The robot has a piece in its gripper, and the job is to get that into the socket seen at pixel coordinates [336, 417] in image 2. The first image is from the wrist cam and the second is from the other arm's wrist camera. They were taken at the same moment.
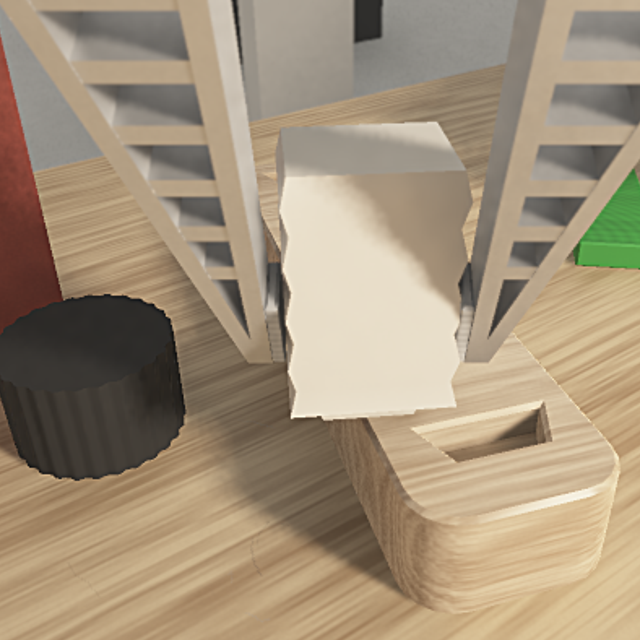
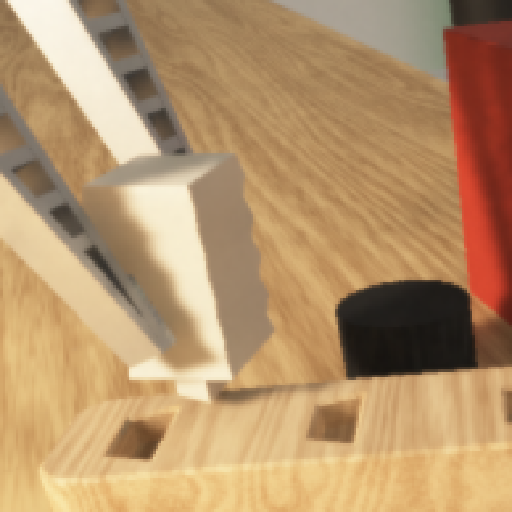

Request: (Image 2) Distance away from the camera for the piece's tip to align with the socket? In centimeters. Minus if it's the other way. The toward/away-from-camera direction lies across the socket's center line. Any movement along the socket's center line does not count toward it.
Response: -2.48
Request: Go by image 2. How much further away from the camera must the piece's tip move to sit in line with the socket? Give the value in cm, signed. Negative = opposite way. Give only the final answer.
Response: -2.48
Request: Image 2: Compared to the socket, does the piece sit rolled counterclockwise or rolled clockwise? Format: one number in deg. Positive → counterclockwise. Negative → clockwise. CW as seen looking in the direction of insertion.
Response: -11.3
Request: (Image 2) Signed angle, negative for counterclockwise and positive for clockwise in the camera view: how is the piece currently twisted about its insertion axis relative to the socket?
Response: 11.3°
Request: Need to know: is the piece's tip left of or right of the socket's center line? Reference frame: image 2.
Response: Left
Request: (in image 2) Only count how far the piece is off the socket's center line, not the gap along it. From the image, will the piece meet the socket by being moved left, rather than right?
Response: No
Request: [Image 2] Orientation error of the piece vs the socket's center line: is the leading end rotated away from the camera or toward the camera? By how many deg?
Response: Away, 0.7°
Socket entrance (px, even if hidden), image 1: [408, 314]
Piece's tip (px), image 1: [365, 402]
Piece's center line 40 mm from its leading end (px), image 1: [367, 183]
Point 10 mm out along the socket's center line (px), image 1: [410, 272]
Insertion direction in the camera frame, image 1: [0.00, 0.83, 0.55]
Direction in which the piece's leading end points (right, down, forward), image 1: [0.00, 0.84, 0.54]
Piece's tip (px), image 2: [212, 380]
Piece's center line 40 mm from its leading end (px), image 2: [168, 196]
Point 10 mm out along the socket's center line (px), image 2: [328, 373]
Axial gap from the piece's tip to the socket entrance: 0.25 cm
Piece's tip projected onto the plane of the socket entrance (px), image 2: [214, 390]
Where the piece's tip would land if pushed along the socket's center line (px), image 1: [365, 413]
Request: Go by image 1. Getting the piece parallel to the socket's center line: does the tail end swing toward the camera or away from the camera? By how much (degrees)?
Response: Toward, 0.9°
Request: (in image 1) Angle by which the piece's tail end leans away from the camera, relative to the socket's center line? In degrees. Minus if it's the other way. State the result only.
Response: +0.9
